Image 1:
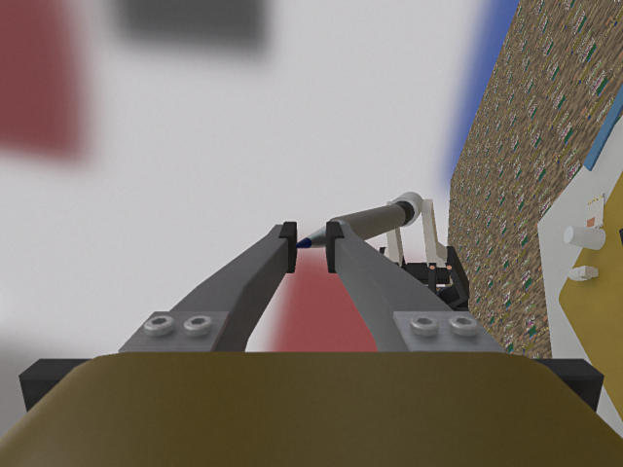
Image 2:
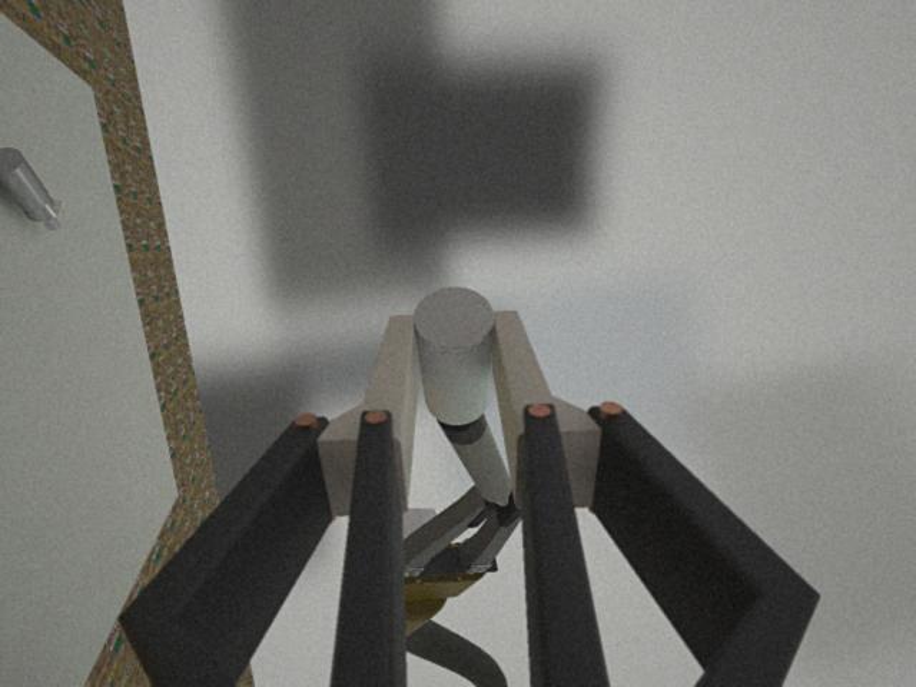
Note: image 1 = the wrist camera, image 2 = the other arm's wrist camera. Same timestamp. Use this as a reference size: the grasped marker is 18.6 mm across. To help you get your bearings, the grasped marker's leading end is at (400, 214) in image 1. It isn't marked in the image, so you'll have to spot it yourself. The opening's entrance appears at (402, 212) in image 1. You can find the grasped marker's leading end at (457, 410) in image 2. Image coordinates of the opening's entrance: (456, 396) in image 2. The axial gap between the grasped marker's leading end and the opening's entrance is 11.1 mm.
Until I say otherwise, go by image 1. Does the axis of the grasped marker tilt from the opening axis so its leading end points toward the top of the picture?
No
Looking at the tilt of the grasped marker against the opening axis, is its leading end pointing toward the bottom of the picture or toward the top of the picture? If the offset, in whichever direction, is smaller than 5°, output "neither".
neither
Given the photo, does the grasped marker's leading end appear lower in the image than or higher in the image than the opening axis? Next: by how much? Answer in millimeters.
Higher, 0.1 mm
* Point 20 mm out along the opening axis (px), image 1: (398, 216)
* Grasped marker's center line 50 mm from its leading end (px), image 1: (373, 222)
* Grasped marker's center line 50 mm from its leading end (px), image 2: (479, 455)
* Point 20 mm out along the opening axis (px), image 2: (457, 421)
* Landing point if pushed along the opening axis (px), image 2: (456, 396)
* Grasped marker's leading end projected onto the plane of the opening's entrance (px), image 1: (402, 212)
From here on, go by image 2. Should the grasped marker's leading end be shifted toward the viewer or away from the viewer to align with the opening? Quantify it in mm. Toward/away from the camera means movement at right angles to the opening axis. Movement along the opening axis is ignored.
Toward, 0.1 mm
